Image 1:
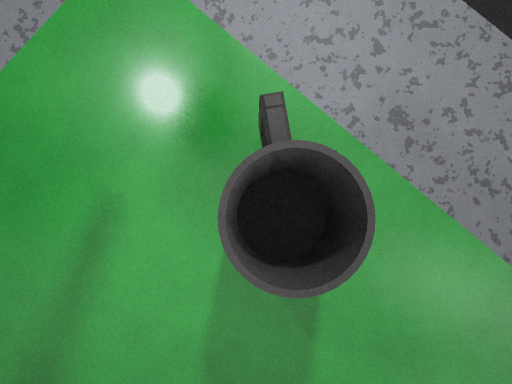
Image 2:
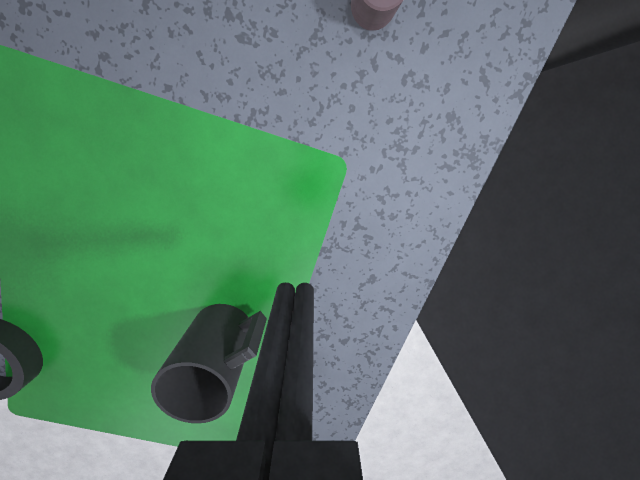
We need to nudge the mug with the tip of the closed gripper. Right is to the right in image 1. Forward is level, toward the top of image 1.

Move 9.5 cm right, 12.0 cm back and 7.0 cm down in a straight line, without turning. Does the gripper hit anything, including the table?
Yes
